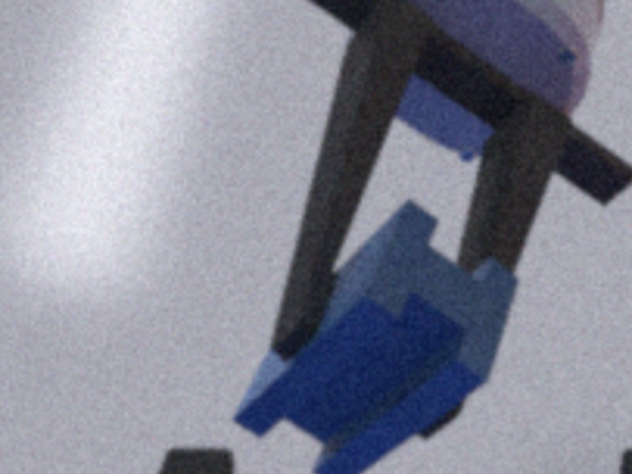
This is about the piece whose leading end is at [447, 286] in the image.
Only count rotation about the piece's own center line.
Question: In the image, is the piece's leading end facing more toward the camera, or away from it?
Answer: toward
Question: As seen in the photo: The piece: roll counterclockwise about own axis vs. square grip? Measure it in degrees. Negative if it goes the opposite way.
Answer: -4.4
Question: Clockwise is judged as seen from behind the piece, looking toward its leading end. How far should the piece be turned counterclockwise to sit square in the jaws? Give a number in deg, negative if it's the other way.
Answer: -4.4
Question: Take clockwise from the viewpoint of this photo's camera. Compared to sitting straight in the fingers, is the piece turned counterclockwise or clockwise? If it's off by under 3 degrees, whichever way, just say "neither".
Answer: clockwise
